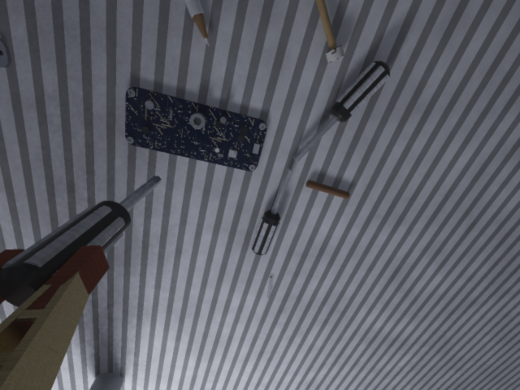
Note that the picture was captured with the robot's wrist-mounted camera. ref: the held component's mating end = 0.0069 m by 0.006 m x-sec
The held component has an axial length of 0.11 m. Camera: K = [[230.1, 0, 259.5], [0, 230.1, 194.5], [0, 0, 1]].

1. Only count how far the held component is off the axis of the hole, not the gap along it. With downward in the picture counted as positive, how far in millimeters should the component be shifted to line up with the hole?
-36 mm

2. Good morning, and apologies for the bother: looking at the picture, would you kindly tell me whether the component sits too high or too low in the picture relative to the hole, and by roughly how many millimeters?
Too low, by 36 mm

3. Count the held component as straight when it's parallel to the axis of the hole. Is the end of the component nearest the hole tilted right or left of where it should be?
right

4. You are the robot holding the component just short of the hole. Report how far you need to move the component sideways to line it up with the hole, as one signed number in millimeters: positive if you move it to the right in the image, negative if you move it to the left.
+26 mm

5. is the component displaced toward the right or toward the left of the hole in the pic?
toward the left

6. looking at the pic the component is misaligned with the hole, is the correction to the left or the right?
to the right
